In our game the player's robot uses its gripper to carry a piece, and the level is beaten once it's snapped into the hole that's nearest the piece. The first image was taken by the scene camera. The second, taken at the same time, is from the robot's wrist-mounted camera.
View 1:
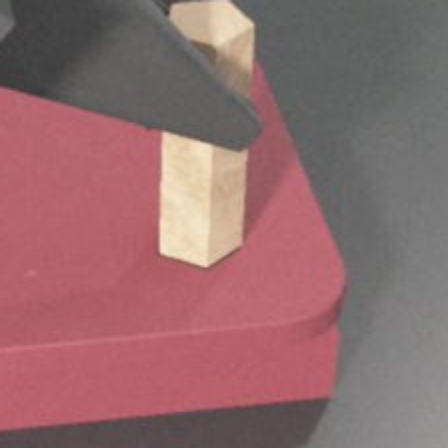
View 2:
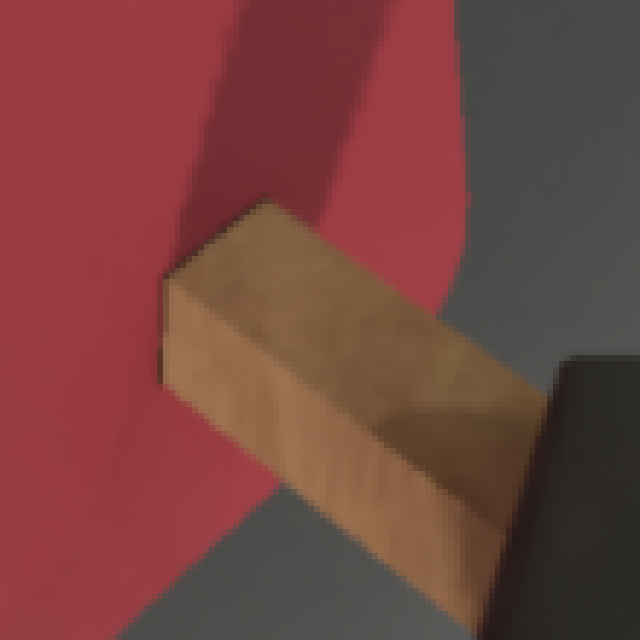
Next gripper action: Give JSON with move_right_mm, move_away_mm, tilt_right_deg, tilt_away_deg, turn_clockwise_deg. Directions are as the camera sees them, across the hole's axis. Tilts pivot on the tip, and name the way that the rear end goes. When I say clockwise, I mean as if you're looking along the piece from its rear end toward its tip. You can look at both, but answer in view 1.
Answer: {"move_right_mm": 0.0, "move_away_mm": -0.1, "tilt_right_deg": 1, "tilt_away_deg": 0, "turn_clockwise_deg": 0}
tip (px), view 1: (197, 241)
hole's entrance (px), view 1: (197, 242)
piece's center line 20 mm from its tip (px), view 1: (202, 140)
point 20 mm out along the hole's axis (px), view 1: (203, 141)
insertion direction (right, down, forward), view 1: [-0.01, 0.76, 0.66]
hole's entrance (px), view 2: (231, 296)
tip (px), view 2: (233, 297)
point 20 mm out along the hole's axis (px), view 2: (449, 456)
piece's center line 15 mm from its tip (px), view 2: (391, 416)
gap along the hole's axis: 0.2 mm
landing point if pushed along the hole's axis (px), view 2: (231, 295)
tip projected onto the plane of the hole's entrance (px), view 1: (197, 242)
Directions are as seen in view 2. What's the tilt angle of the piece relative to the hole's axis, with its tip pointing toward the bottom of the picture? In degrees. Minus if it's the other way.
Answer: -1
